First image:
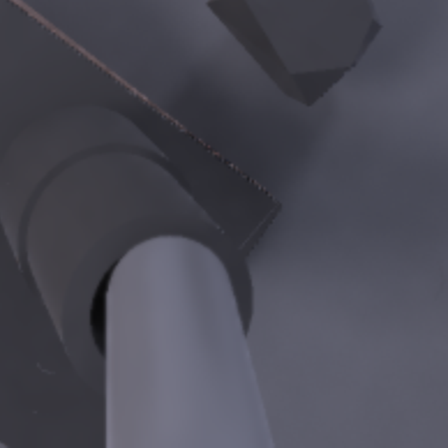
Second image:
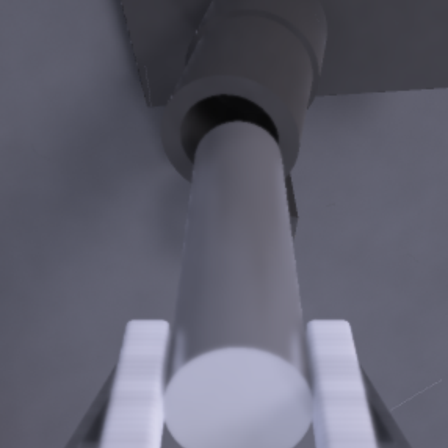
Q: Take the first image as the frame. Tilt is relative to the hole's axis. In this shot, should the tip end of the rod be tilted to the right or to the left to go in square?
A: It should be tilted to the left.

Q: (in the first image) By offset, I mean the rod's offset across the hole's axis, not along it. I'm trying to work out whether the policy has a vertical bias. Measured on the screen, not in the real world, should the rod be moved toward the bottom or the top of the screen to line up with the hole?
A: Bottom
